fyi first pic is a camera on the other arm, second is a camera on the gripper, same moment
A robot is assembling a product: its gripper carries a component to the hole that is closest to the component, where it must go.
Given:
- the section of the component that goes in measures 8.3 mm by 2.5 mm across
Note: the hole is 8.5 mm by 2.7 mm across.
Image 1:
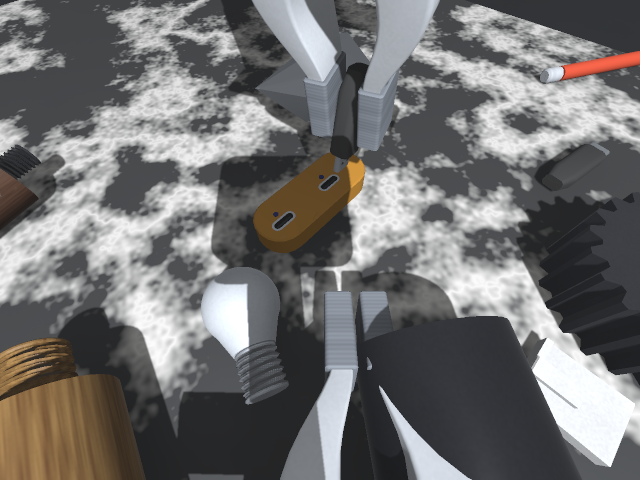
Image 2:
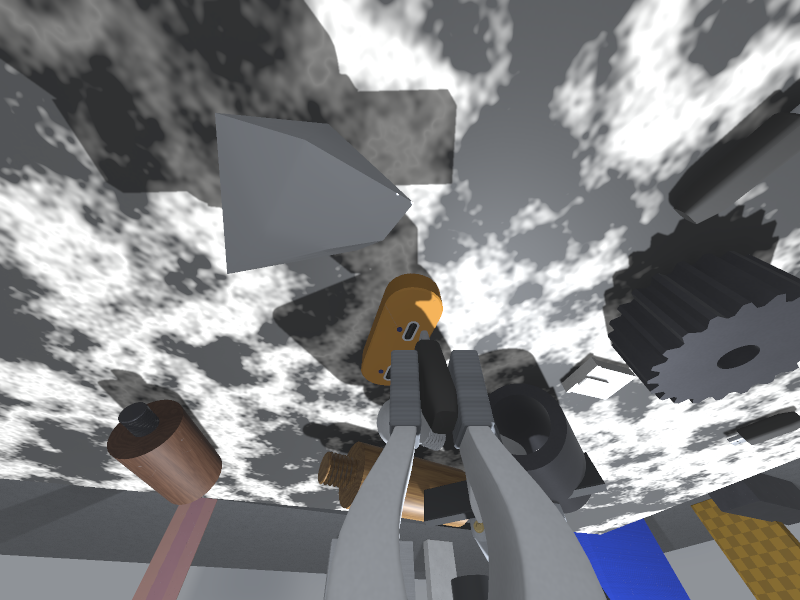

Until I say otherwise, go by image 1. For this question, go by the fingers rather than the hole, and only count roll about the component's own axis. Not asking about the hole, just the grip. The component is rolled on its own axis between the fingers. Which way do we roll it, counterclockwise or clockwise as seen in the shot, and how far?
Counterclockwise, 9°
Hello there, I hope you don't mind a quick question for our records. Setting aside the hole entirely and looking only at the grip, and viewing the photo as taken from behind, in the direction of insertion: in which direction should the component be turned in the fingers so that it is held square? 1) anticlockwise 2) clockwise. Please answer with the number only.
1
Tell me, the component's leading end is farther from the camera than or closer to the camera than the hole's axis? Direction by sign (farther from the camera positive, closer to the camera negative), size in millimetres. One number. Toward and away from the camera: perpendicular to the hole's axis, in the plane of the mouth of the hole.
+1.1
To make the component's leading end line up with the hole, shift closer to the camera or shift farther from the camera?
closer
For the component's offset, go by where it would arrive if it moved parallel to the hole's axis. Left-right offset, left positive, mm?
-4.3 mm
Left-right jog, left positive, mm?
4.3 mm
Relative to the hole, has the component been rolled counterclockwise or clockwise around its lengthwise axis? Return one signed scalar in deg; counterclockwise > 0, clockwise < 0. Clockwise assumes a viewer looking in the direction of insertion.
+8
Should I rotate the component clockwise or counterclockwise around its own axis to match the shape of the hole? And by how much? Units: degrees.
8° clockwise
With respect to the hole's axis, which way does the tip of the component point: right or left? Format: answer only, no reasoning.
left
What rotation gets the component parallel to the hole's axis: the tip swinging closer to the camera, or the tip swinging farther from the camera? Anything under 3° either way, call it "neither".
farther
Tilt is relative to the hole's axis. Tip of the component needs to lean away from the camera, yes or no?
Yes
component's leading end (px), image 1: (340, 167)
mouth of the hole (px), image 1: (329, 182)
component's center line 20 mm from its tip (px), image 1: (350, 115)
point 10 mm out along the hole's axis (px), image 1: (329, 163)
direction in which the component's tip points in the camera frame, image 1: [-0.11, 0.65, 0.75]
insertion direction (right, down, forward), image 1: [0.02, 0.51, 0.86]
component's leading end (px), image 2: (422, 340)
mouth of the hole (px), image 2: (410, 331)
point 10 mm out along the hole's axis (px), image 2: (412, 352)
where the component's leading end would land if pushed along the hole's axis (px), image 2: (420, 325)
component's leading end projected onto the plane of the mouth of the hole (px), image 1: (339, 180)
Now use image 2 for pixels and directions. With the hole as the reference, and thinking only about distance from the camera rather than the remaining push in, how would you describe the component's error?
Closer to the camera than the target
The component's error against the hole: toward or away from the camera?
Toward
